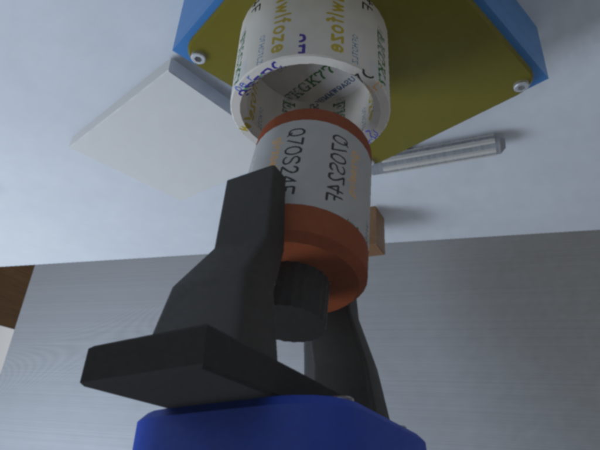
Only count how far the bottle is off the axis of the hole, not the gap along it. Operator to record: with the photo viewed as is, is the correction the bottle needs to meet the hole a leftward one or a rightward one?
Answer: Leftward
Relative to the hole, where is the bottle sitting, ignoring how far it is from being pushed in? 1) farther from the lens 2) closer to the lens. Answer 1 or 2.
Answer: 1
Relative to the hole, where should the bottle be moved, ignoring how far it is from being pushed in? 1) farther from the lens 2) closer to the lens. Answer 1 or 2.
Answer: 2
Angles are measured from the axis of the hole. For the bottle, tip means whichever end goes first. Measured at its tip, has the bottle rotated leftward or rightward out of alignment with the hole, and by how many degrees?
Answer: Rightward, 4°
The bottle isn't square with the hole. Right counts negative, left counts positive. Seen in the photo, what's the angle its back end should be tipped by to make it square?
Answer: -4°
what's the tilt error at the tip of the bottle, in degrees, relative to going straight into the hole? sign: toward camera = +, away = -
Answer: -14°
